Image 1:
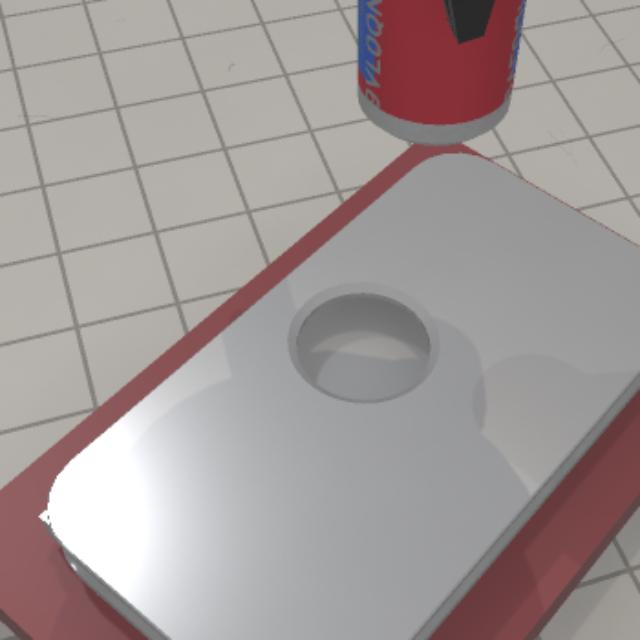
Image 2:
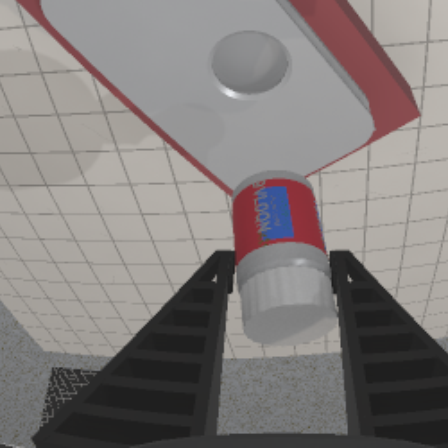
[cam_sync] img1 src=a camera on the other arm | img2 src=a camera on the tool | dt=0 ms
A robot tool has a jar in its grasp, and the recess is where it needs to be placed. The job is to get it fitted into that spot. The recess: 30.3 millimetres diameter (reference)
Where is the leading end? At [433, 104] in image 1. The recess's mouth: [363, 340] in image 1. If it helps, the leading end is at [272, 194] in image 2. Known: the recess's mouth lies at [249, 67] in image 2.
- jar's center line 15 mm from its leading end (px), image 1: [439, 27]
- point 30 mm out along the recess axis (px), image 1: [368, 247]
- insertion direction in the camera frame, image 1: [-0.03, 0.51, 0.86]
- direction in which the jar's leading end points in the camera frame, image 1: [-0.01, 0.57, 0.82]
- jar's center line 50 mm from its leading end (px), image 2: [290, 325]
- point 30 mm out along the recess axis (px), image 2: [248, 115]
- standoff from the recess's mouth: 55.8 mm
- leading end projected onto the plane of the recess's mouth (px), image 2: [269, 92]
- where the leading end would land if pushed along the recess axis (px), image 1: [410, 304]
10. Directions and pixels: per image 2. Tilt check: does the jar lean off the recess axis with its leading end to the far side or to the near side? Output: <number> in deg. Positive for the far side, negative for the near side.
0
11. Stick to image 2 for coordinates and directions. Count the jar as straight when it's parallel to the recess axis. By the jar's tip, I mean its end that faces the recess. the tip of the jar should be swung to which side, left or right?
right
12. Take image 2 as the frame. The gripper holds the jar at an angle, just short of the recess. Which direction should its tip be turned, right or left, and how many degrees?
Right, 4 degrees
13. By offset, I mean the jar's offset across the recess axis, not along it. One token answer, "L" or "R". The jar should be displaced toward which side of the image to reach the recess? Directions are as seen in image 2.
L
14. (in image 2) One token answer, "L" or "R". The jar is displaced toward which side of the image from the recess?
R
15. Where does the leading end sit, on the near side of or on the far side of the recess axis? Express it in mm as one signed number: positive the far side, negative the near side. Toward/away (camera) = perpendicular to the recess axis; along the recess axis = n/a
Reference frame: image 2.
12.9
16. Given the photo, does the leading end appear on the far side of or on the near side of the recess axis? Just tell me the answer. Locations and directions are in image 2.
far side
